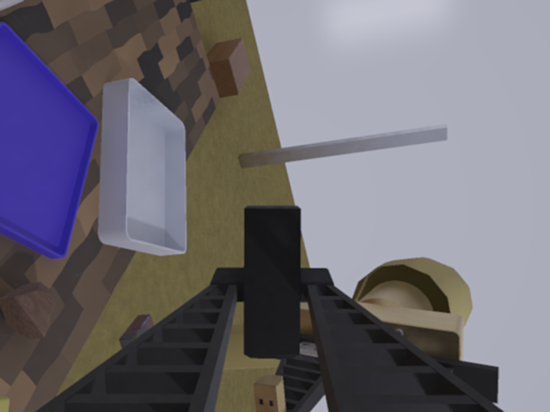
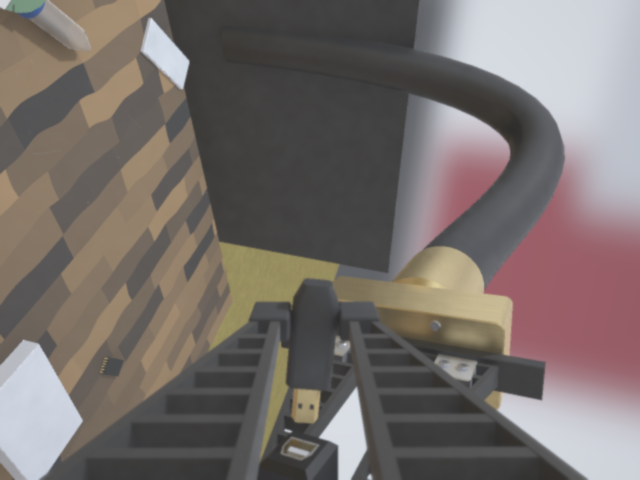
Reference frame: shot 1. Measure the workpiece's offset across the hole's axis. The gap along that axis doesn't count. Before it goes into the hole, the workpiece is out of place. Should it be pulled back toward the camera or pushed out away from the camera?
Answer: Pushed out
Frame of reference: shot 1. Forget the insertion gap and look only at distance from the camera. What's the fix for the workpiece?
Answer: Move it away from the camera.
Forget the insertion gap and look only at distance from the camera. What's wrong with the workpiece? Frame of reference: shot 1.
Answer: Too close to the camera.
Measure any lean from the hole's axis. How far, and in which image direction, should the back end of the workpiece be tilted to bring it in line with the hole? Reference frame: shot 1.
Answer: 5.9° to the left
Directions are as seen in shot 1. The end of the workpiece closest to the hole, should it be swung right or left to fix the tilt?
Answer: It should be swung right.
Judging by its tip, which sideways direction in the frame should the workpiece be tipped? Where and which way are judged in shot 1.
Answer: Right
